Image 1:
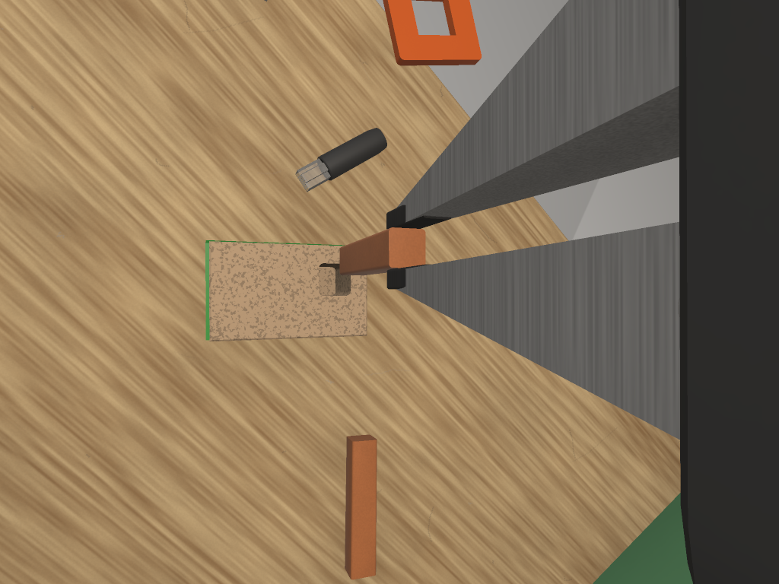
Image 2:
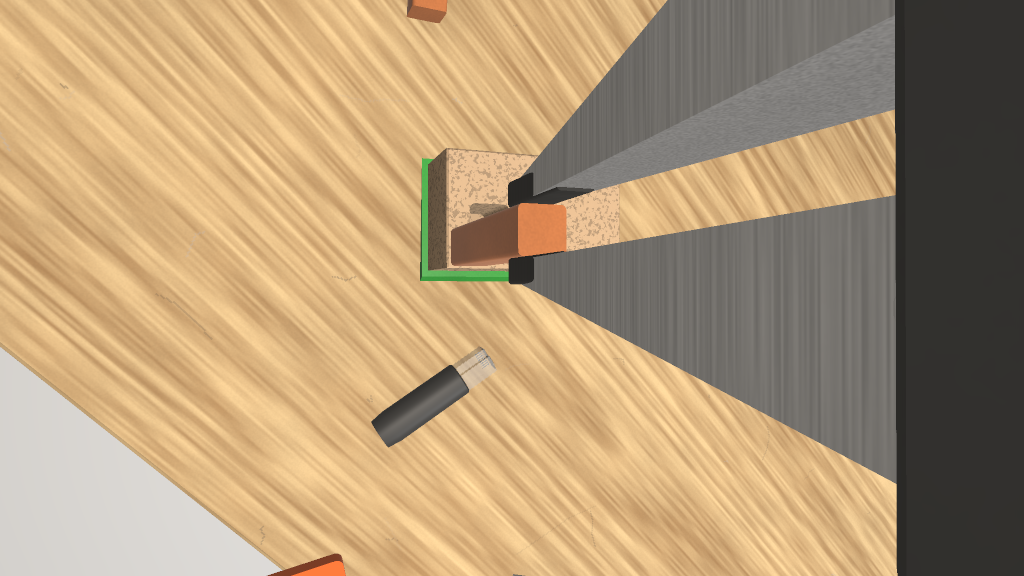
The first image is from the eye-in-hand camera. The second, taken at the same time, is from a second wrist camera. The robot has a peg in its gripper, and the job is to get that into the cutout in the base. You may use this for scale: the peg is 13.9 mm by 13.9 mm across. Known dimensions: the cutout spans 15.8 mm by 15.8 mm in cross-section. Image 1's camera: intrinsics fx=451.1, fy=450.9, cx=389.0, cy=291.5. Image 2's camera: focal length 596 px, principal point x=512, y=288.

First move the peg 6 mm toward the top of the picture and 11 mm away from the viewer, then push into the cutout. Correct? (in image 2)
Yes. It's already straight, so go ahead.
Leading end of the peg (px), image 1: x=353, y=261
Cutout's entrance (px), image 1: x=334, y=279
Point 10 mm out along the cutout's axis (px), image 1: x=339, y=279
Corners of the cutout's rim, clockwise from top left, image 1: x=318, y=263, x=350, y=263, x=350, y=295, x=318, y=295
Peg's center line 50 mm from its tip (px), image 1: x=388, y=252
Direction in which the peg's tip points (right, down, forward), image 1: [-0.35, 0.00, 0.94]
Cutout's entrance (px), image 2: x=489, y=224
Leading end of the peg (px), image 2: x=469, y=247
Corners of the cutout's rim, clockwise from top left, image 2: x=469, y=202, x=509, y=204, x=509, y=245, x=469, y=244
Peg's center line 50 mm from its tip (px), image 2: x=516, y=236
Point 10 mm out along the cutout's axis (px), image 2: x=498, y=221
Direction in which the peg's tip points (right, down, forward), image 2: [-0.35, 0.00, 0.94]
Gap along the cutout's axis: 2 mm
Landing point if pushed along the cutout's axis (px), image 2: x=467, y=247
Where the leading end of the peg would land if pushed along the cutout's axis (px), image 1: x=352, y=261
